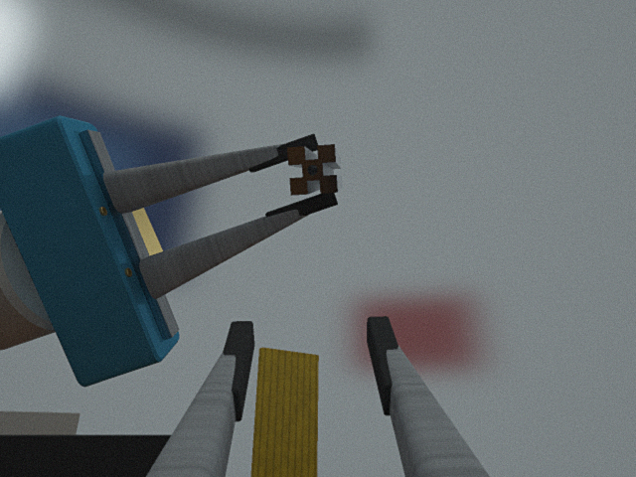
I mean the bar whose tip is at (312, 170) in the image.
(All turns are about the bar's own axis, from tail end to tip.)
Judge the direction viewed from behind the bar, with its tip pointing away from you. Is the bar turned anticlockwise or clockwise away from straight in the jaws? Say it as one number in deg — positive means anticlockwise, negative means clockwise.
15
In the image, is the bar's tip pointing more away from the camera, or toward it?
toward
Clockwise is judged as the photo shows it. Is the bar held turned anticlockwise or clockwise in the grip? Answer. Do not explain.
clockwise
